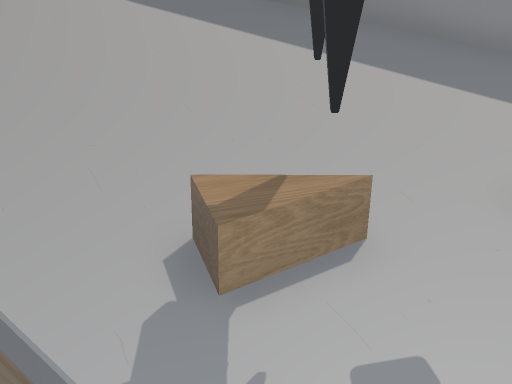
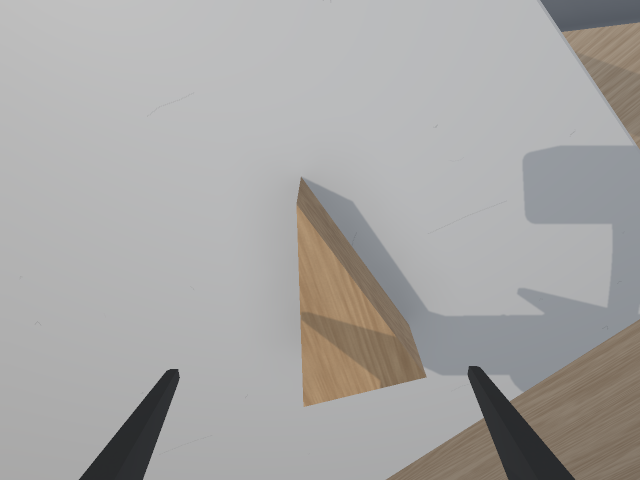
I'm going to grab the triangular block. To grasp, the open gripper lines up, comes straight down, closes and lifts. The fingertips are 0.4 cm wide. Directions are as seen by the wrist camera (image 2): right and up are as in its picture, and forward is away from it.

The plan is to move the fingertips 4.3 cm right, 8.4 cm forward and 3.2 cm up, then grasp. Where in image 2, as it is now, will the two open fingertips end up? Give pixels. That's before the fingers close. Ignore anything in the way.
(320, 255) and (492, 253)

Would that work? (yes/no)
no
